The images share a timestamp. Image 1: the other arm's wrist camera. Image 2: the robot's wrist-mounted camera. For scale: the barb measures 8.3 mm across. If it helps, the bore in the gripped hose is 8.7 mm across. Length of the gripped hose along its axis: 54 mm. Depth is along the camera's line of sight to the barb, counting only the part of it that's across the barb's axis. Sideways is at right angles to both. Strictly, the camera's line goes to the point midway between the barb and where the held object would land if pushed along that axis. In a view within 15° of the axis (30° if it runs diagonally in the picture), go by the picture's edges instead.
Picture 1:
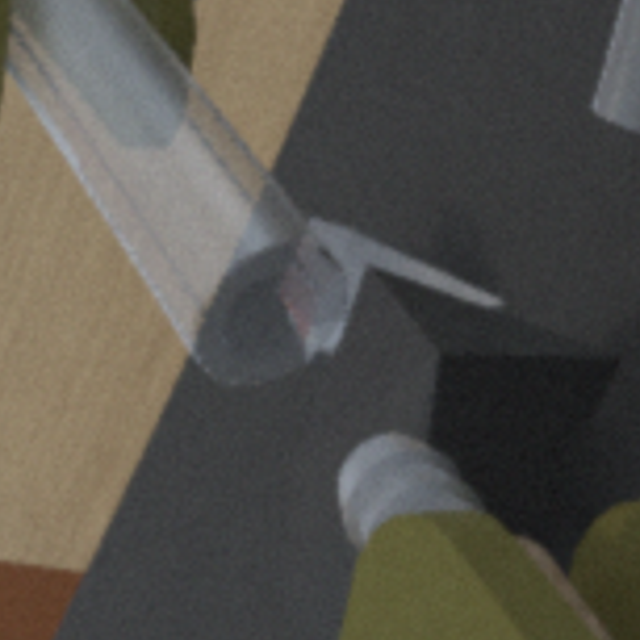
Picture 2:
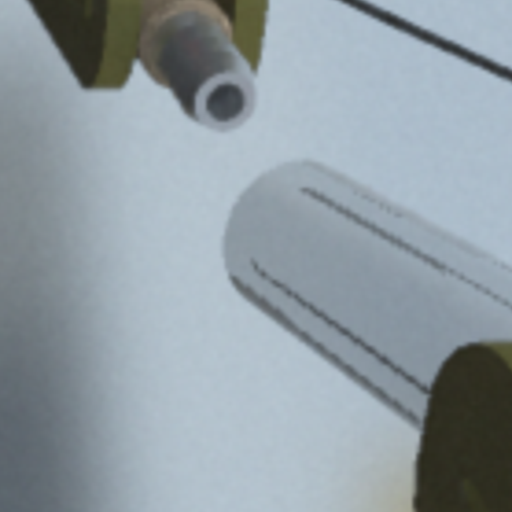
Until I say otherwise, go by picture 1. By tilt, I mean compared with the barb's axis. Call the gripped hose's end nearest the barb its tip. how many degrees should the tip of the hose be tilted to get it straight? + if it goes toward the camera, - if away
+13°
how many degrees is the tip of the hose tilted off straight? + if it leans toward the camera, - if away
-13°
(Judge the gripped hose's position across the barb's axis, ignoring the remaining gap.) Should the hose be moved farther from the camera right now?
No
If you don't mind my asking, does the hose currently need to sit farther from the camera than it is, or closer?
closer
